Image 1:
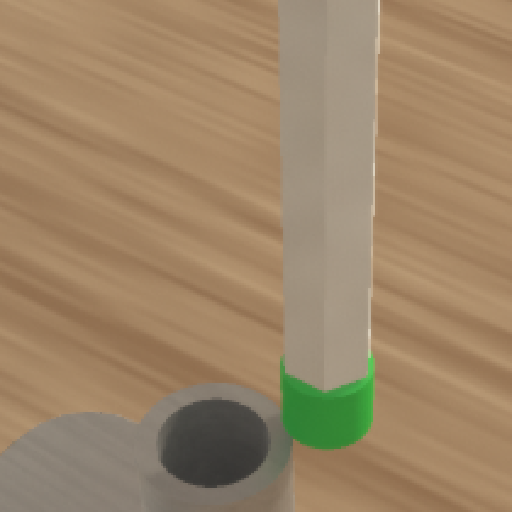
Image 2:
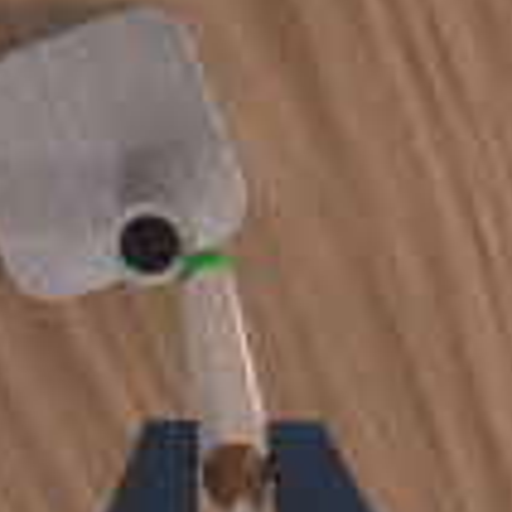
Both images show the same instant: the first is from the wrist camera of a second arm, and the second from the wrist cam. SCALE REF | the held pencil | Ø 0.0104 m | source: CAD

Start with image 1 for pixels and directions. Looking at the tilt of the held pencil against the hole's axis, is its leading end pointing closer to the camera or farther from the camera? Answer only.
closer
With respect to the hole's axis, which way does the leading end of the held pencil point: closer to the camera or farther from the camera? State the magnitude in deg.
closer, 3°
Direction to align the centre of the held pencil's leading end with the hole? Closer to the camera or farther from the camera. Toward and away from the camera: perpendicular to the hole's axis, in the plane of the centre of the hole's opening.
closer
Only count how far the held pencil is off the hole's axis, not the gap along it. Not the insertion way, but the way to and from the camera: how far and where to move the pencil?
1.0 mm closer to the camera
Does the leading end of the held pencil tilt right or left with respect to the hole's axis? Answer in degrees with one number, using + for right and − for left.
-1
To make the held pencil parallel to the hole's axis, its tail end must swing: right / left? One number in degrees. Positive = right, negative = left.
-1
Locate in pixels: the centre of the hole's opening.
[213, 442]
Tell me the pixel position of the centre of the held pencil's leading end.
[327, 421]
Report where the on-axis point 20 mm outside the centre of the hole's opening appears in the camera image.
[202, 321]
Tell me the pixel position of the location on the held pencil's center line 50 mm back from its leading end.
[329, 58]
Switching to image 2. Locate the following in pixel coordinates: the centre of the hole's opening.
[149, 244]
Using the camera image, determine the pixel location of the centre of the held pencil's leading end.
[206, 272]
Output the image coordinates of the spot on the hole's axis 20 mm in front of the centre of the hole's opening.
[144, 276]
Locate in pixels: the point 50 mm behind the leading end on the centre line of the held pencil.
[220, 361]
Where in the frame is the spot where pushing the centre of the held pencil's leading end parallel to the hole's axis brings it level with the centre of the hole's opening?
[206, 270]
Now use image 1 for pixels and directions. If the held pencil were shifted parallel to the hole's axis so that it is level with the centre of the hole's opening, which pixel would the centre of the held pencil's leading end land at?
[327, 429]
